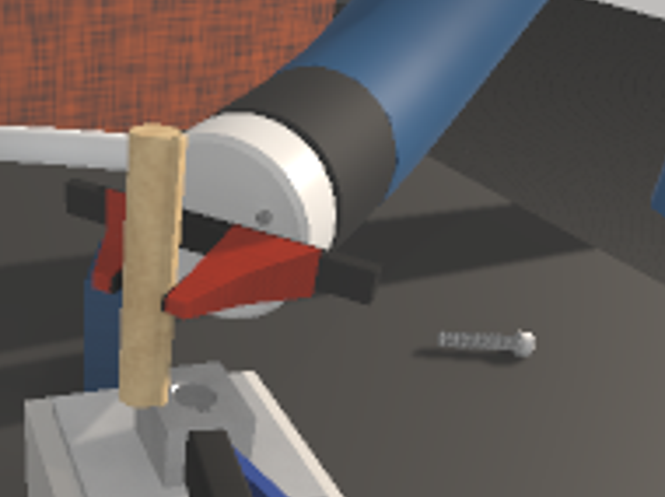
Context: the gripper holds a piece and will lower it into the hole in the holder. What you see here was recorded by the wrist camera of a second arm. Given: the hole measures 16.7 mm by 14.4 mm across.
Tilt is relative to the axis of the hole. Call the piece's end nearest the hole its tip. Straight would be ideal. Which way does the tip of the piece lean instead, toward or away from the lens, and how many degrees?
Toward the lens, 5°

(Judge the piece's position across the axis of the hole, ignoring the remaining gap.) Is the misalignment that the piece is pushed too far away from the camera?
No

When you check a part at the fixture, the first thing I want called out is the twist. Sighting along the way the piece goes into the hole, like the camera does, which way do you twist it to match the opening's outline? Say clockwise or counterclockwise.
clockwise

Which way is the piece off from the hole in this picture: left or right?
left
